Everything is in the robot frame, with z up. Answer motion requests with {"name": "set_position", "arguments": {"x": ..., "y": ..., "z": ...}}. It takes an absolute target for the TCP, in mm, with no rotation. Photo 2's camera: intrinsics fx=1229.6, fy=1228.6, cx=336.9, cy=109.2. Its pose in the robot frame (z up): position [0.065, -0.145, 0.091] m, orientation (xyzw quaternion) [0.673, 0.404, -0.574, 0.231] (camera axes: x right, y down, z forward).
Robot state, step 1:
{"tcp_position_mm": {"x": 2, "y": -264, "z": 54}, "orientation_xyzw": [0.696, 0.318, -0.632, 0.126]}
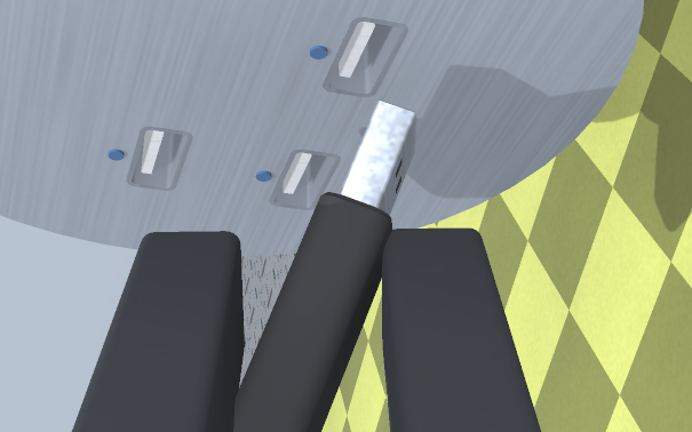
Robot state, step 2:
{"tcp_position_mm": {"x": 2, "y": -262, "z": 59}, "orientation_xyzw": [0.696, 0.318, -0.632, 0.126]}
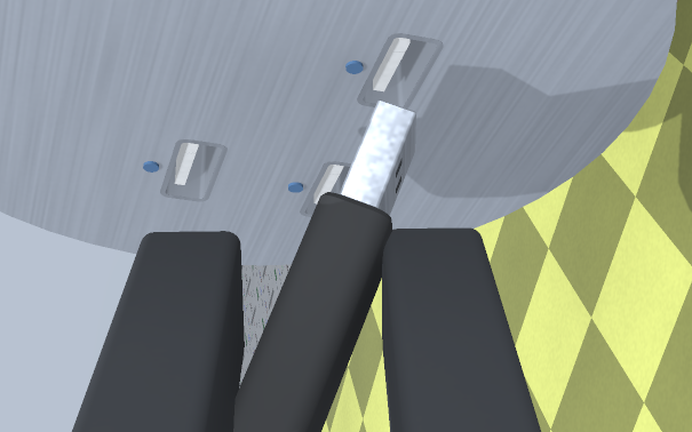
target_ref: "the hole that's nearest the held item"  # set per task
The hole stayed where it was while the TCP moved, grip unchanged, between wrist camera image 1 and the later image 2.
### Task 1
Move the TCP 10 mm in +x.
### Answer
{"name": "set_position", "arguments": {"x": 12, "y": -262, "z": 59}}

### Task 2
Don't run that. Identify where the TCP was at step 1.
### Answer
{"x": 2, "y": -264, "z": 54}

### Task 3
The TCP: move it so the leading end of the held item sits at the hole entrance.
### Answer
{"name": "set_position", "arguments": {"x": -4, "y": -261, "z": 59}}
